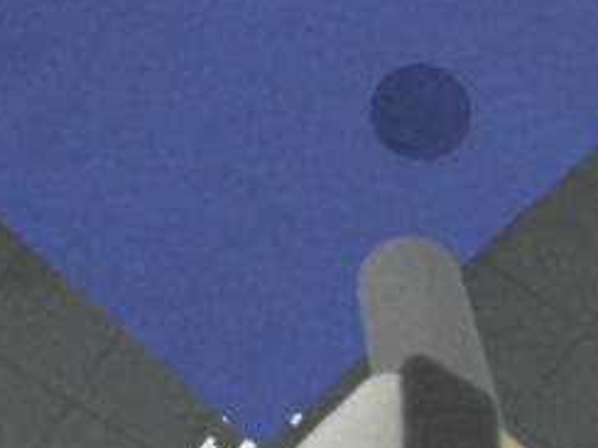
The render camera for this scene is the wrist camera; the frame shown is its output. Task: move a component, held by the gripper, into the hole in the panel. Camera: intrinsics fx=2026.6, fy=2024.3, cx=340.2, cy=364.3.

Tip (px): (409, 284)
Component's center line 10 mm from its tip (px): (420, 335)
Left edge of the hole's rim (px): (370, 104)
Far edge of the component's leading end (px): (401, 332)
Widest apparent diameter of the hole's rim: 102 px
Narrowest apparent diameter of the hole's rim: 96 px
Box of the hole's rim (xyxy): [370, 64, 471, 160]
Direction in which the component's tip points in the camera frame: [-0.05, -0.41, 0.91]
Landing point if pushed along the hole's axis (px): (436, 117)
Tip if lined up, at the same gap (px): (390, 279)
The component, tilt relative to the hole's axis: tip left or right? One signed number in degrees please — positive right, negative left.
-8
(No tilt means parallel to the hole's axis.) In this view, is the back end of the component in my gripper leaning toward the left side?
No
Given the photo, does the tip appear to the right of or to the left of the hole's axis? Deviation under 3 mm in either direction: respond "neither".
neither
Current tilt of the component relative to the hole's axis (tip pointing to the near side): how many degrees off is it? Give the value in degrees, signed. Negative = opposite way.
-3
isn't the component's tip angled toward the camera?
no
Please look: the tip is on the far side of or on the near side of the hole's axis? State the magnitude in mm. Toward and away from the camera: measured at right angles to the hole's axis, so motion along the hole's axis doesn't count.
Far side, 0.2 mm
